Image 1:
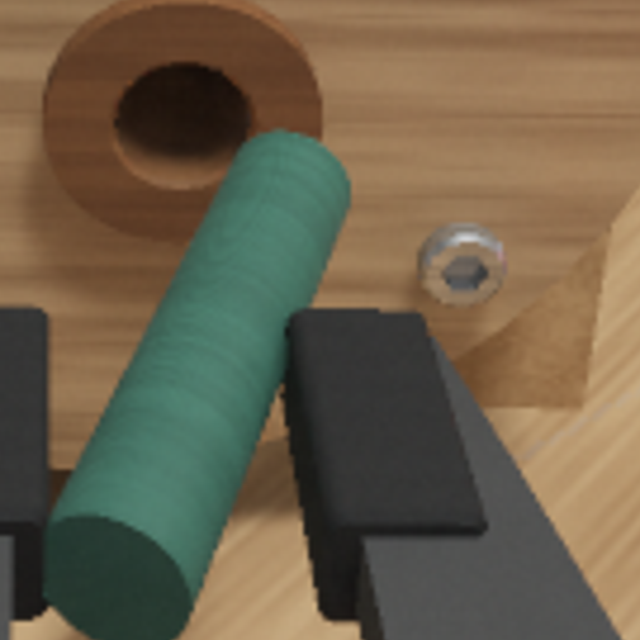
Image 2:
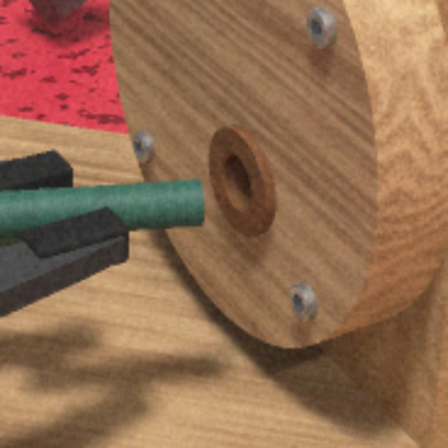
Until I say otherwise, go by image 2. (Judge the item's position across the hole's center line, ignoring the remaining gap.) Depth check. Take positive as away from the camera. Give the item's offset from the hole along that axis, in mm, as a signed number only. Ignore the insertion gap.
-6.9

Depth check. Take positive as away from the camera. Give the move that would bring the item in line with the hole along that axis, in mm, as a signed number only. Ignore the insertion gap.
+6.9

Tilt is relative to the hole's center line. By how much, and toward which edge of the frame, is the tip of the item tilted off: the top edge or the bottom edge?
12° toward the bottom edge

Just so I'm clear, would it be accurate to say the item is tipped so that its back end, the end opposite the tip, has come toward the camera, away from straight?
No

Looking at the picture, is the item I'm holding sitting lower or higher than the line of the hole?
lower

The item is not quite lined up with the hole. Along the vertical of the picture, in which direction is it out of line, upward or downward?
Downward
